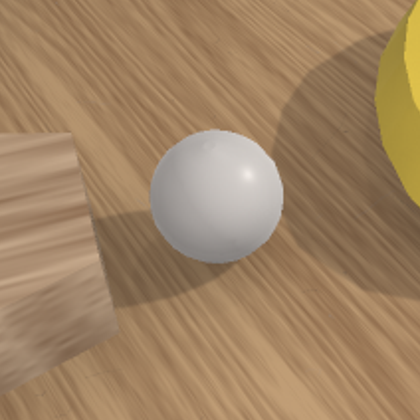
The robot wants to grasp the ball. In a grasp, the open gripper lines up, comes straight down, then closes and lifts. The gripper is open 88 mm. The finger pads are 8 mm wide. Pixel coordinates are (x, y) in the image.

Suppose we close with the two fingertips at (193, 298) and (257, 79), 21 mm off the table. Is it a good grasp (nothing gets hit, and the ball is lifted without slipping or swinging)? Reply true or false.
true
